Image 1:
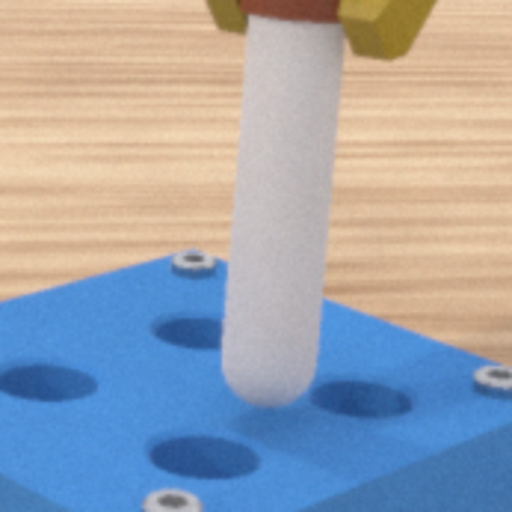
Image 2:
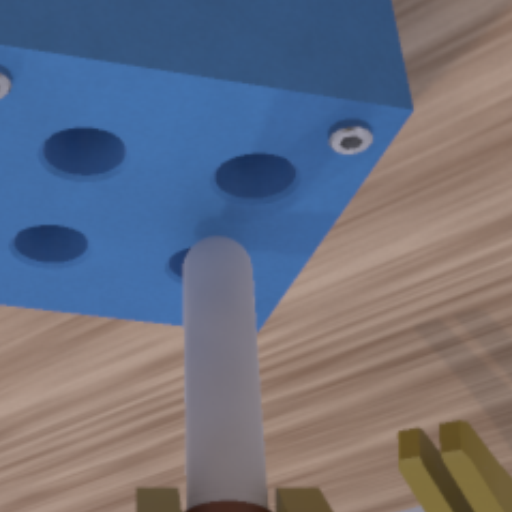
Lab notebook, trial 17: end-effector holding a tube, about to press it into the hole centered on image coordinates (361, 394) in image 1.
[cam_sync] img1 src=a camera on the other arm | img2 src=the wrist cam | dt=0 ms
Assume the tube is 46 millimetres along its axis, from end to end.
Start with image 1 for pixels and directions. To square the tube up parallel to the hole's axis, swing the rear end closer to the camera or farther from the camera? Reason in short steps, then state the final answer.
If it were straight, the tube would be seen about 67° from end-on
It's seen about 72° from end-on
Its rear end leans 72 - 67 = 5° farther from the camera, so its tip points closer to the camera
Answer: Closer

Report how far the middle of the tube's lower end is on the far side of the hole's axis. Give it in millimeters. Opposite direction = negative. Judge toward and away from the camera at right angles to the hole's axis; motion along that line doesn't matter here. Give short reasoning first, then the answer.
Image 1: tip at (264, 404), hole at (361, 394)
Image 2: tip at (216, 243), hole at (255, 180)
Let g be the gap along the axis, d the offset away from image 1's camera, and s the offset to the right in image 1
s ≈ -8.8 mm
In image 1 it looks -1.7 mm out along the axis: 0.93 g + 0.38 d + 0.01 s = -1.7
In image 2 it looks 7.6 mm out along the axis: 0.83 g - 0.53 d - 0.18 s = 7.6
Solving: g = 1.8 mm, d = -8.6 mm
Answer: -8.6

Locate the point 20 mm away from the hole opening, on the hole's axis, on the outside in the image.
(376, 192)

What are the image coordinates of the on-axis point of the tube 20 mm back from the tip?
(283, 189)

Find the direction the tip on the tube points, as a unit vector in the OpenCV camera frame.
[-0.07, 0.99, 0.15]

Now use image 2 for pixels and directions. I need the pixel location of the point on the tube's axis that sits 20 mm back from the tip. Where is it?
(222, 385)

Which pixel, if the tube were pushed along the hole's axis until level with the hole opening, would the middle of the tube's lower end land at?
(215, 231)

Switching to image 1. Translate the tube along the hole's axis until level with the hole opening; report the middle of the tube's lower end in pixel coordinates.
(263, 422)
